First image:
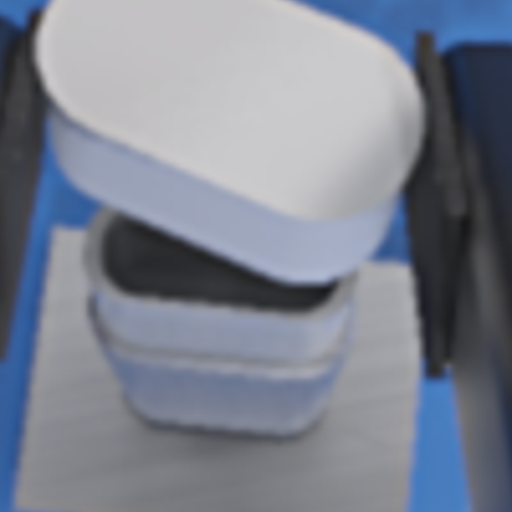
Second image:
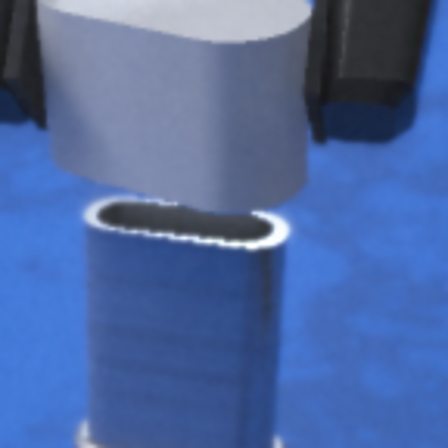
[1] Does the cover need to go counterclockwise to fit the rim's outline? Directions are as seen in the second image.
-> Yes

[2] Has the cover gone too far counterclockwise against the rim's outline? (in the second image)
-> No

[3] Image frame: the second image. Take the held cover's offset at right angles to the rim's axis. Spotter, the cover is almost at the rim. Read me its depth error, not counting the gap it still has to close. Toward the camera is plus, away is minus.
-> +4.8 mm

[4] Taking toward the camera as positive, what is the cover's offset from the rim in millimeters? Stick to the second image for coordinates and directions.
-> 4.8 mm

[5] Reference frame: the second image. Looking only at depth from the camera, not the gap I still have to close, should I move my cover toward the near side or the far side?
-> Toward the far side.

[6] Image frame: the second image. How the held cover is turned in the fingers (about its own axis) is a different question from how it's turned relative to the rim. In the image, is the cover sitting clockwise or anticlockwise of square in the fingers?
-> clockwise

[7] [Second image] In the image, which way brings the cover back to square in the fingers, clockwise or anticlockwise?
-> anticlockwise

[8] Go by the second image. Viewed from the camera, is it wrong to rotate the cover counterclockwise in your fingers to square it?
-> No

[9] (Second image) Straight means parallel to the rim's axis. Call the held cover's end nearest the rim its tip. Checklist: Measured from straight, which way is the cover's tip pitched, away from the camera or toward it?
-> The tip is pitched 5° away from the camera.

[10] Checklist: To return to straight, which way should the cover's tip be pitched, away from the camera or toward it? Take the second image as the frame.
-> The tip should be pitched 5° toward the camera.

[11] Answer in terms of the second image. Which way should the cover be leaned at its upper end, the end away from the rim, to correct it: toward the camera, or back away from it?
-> Back away from it

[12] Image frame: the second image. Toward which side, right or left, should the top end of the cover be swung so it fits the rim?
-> right

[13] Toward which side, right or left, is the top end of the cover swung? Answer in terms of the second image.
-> left

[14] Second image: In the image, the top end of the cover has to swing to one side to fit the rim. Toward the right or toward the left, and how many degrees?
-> Toward the right, 3°

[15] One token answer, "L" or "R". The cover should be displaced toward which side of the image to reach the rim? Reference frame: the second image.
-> R
